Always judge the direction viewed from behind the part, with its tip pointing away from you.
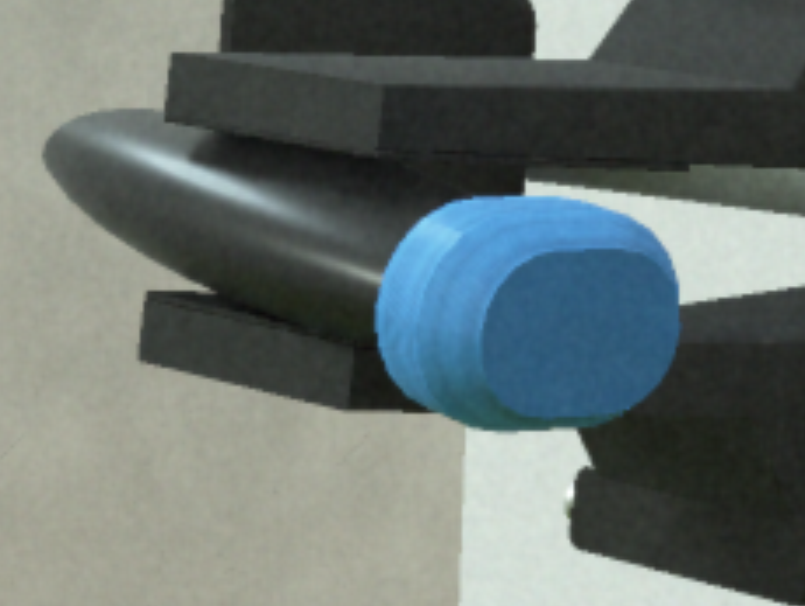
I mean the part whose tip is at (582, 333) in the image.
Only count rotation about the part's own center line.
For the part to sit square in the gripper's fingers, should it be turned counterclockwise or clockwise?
Counterclockwise
